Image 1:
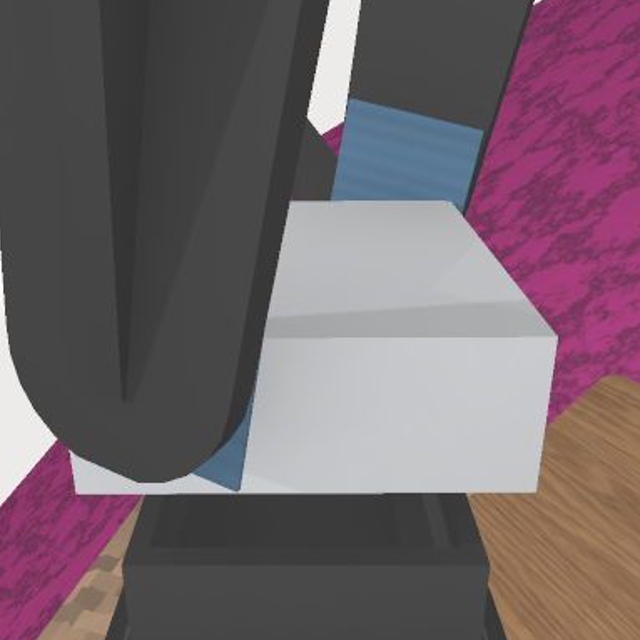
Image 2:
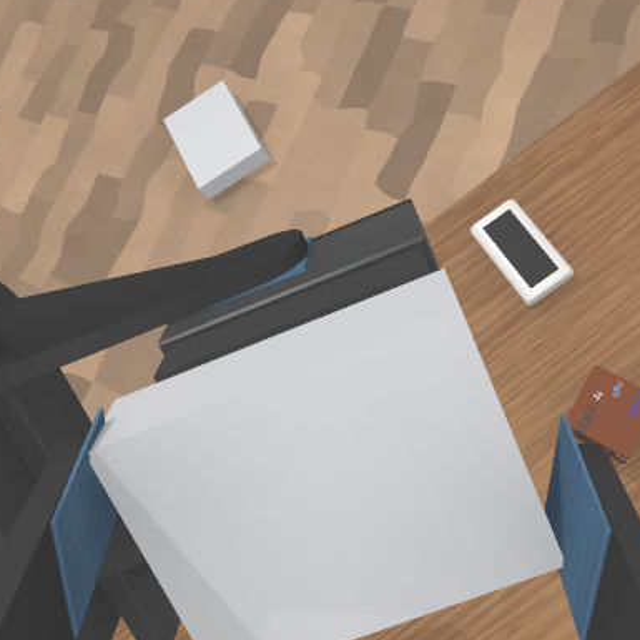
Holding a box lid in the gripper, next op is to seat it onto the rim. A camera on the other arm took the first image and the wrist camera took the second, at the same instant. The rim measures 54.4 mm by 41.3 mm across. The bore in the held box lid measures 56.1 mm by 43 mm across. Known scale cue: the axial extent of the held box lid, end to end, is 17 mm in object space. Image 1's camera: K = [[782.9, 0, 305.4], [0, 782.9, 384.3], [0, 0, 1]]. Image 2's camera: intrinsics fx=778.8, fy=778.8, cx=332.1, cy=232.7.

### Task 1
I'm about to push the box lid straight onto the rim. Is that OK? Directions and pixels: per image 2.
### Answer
Yes. It's lined up and straight, so push it straight on.
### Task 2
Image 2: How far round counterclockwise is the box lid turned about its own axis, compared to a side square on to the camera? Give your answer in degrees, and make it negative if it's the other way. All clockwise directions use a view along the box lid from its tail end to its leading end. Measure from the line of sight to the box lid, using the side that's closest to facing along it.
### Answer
24
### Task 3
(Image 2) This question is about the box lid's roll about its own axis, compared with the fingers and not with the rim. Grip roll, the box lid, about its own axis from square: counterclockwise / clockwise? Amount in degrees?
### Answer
Counterclockwise, 24°
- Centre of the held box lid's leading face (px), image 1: (305, 374)
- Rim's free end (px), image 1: (305, 444)
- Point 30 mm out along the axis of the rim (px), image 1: (305, 238)
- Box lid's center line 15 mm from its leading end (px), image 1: (305, 268)
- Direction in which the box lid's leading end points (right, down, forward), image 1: [0.00, 0.91, 0.42]
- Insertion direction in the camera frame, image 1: [0.00, 0.90, 0.43]
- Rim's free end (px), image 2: (331, 417)
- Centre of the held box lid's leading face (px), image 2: (331, 449)
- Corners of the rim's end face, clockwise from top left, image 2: (153, 377), (426, 268), (505, 456), (247, 551)
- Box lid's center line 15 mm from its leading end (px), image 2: (330, 501)
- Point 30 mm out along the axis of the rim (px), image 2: (330, 517)
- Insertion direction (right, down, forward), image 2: [0.01, -0.28, 0.96]
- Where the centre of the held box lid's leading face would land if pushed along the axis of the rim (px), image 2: (331, 417)
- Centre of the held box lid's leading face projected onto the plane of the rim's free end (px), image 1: (305, 444)
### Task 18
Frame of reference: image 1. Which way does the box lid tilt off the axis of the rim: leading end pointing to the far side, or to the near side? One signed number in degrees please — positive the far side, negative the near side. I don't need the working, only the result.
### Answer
0
